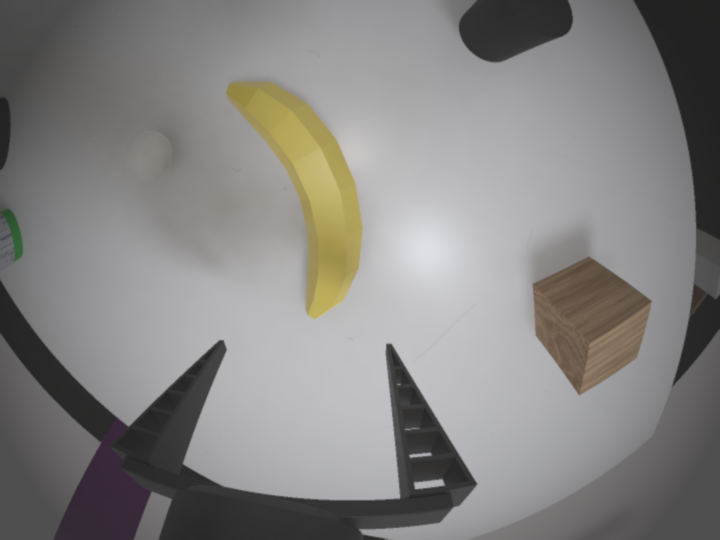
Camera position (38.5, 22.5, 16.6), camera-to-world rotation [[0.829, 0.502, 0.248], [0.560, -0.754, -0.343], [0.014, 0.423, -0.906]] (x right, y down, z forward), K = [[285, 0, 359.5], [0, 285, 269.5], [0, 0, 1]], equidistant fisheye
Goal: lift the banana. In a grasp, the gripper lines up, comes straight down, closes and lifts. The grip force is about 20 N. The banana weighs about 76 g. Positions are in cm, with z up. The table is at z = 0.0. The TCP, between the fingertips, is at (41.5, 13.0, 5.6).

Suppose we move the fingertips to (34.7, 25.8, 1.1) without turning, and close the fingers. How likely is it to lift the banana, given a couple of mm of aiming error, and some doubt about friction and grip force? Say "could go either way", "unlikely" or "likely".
unlikely

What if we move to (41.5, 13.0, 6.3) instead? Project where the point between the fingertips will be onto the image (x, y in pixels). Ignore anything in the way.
(298, 359)

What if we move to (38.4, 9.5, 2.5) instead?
(243, 327)
